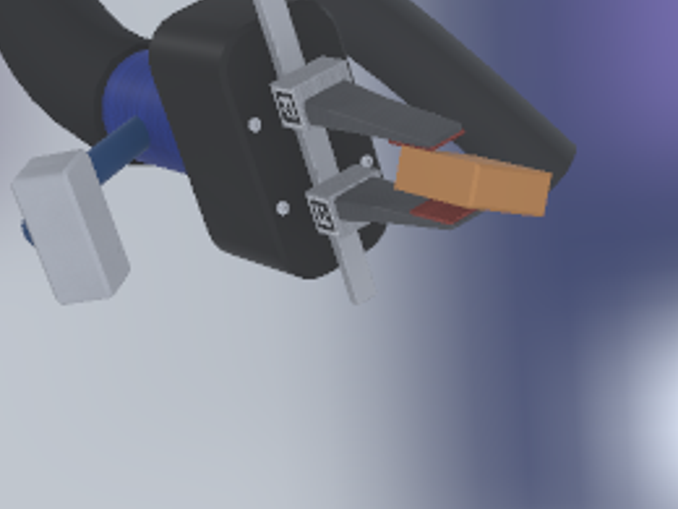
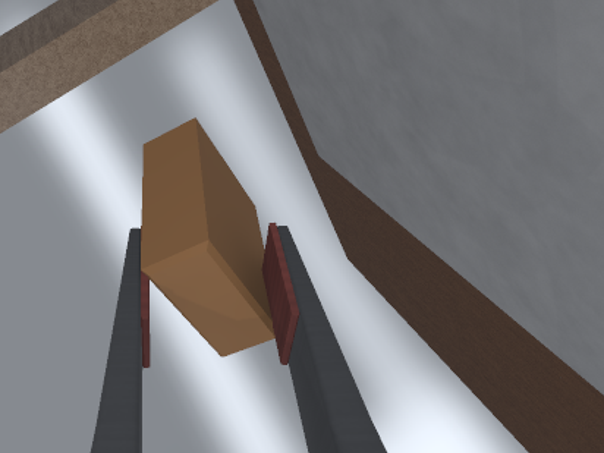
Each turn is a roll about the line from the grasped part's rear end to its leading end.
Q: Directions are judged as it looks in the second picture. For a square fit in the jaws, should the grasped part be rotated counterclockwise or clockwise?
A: Clockwise
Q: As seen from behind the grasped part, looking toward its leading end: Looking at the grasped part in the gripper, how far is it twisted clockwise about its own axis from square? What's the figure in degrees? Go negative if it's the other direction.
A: -31
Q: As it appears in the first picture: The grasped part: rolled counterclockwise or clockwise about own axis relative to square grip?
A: Clockwise
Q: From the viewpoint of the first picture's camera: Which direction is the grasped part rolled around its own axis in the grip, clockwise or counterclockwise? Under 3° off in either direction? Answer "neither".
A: Clockwise
